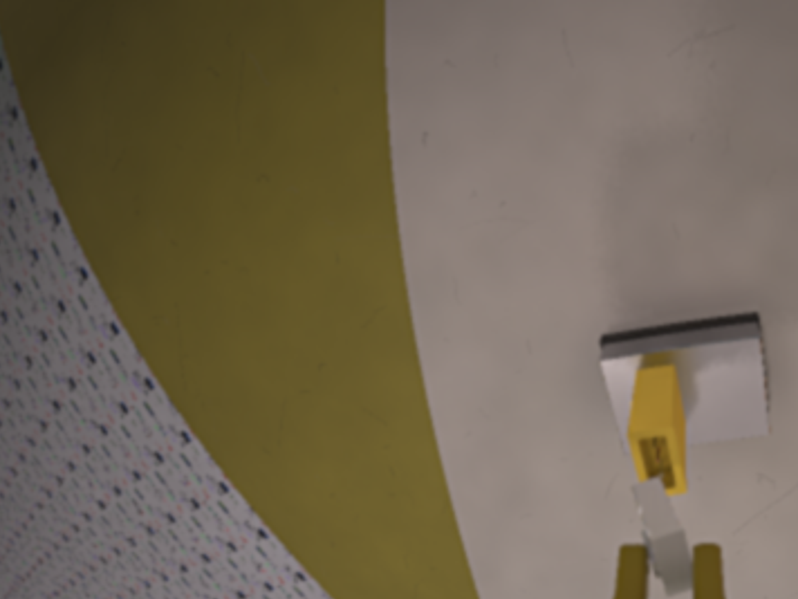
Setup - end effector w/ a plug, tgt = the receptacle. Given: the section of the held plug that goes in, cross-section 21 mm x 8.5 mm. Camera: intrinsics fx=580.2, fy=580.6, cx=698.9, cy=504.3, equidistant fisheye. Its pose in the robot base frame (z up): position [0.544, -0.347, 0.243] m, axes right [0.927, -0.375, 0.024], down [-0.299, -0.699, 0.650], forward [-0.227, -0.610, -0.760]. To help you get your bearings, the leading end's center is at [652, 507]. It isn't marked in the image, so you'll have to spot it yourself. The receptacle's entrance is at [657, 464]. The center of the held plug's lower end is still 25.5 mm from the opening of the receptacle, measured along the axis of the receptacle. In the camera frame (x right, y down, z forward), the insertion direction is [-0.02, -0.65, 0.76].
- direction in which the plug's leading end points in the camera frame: [-0.30, -0.60, 0.74]
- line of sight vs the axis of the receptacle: 37°
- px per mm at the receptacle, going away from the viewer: 2.4
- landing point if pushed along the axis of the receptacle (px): [655, 456]
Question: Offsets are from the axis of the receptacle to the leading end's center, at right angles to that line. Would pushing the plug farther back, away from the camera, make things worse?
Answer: No
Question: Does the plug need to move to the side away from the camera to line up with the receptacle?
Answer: Yes
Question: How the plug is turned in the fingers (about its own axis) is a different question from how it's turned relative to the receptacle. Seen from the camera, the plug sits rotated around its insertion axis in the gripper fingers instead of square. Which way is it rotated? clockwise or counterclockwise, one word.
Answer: counterclockwise
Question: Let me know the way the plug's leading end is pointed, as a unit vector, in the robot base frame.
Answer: [-0.26, 0.08, -0.96]
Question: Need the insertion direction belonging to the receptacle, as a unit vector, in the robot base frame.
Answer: [0.00, 0.00, -1.00]
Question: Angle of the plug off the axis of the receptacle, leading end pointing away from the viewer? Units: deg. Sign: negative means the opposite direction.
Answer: 3
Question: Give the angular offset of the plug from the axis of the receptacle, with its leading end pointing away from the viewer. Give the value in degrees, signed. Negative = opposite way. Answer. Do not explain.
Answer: 3
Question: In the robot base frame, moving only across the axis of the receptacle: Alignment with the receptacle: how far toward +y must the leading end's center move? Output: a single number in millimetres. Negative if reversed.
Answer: -3.1
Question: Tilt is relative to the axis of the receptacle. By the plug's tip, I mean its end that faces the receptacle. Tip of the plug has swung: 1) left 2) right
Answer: 1
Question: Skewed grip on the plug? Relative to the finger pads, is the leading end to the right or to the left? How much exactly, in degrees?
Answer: left, 16°
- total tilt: 16°
